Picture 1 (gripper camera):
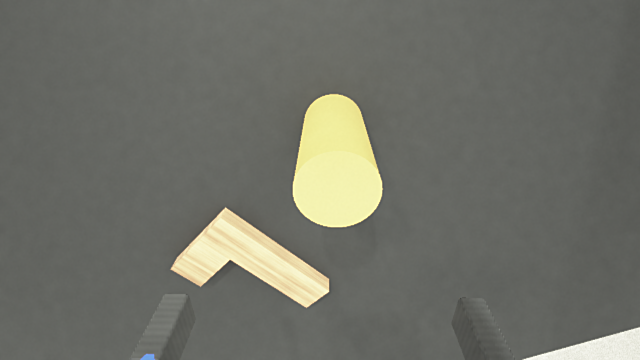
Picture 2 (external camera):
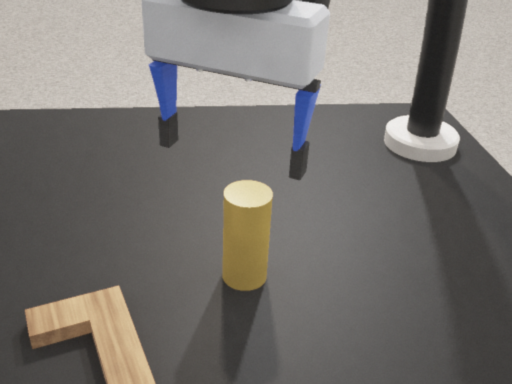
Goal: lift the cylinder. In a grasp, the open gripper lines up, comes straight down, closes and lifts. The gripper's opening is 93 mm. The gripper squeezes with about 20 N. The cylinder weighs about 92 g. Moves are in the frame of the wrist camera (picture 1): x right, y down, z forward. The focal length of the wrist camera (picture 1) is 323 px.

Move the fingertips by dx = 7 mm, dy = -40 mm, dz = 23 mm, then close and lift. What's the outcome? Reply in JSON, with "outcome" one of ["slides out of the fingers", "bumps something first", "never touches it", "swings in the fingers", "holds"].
{"outcome": "never touches it"}

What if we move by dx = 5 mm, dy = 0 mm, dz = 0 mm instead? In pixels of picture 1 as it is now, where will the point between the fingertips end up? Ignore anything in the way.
[337, 309]

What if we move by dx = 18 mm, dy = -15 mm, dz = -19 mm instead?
[384, 285]

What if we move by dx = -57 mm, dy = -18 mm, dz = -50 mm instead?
[43, 319]

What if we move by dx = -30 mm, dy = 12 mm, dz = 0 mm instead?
[239, 342]

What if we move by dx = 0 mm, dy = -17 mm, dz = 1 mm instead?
[323, 261]

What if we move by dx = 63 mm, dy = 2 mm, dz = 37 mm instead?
[455, 280]

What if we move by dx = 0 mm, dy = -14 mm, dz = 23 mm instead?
[322, 254]
